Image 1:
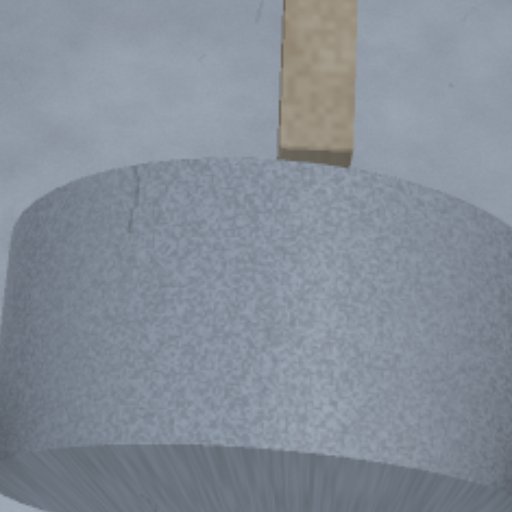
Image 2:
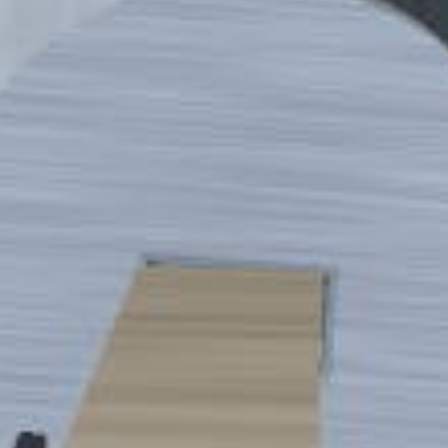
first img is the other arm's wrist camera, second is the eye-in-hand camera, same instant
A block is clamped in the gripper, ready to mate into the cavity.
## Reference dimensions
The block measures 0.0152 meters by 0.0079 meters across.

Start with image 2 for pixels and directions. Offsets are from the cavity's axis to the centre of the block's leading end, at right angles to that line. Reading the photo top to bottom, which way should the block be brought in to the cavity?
Toward the bottom
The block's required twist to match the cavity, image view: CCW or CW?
CW
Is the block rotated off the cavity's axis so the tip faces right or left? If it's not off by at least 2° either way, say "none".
none
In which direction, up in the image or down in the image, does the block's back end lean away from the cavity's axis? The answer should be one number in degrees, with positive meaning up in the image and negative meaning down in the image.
-2
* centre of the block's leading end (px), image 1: [312, 181]
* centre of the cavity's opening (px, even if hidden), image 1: [281, 285]
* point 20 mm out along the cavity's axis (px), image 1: [294, 117]
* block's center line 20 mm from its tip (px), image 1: [317, 18]
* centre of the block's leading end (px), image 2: [229, 315]
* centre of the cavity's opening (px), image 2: [234, 319]
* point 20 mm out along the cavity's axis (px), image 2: [225, 363]
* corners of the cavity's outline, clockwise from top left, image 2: [146, 262], [329, 275], [321, 375], [141, 362]
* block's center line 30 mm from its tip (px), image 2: [211, 407]
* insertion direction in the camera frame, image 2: [0.03, -0.38, 0.93]
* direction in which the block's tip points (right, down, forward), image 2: [0.03, -0.41, 0.91]
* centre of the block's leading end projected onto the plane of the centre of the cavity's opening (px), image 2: [235, 290]
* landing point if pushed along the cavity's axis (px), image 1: [304, 287]
